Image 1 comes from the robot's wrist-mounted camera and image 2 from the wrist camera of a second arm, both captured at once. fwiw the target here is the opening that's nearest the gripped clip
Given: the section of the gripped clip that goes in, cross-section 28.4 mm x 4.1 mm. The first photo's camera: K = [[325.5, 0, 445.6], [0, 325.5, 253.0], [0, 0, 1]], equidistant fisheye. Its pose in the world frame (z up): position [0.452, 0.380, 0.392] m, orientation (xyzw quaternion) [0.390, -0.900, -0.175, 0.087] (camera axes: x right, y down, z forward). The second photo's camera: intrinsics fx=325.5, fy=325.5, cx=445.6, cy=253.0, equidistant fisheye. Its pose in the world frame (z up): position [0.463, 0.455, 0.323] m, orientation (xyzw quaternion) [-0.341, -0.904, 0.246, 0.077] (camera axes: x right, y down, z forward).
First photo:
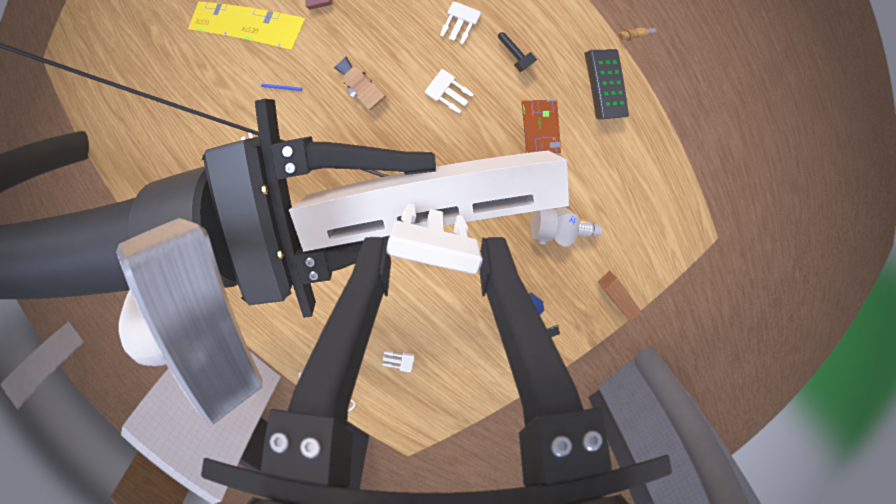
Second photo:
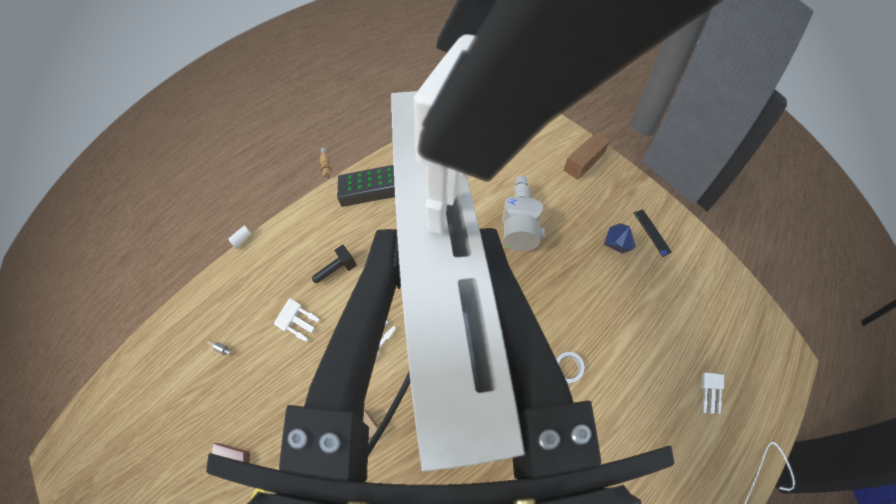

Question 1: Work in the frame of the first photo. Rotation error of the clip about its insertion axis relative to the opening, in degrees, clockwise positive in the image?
+25
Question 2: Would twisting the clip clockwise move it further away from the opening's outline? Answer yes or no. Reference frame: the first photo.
Yes
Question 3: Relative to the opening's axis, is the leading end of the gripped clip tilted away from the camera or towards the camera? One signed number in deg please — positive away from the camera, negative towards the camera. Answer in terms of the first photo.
0
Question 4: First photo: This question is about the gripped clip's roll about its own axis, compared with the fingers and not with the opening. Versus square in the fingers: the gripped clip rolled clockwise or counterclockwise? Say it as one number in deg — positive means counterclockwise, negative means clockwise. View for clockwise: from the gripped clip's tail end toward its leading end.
-14
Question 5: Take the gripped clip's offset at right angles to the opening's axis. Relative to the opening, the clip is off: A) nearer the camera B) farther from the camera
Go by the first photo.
A
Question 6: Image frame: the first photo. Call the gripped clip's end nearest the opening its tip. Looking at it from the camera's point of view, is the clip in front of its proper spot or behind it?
front
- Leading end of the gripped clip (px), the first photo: (435,214)
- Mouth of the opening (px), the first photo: (427,216)
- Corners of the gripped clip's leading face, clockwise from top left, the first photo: (408,203), (463,216), (460,224), (406,211)
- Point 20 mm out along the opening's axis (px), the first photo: (426,232)
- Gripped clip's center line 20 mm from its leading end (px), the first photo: (434,230)
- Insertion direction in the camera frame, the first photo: [-0.03, -0.44, 0.90]
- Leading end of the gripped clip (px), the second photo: (448,197)
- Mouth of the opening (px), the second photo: (454,213)
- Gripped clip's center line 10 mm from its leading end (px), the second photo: (450,173)
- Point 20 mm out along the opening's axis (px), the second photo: (459,164)
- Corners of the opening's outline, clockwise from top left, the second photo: (439,177), (455,176), (472,256), (453,258)
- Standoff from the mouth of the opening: 3.1 mm
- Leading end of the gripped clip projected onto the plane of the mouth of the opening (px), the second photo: (447,204)
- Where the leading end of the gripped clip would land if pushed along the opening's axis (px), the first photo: (435,211)
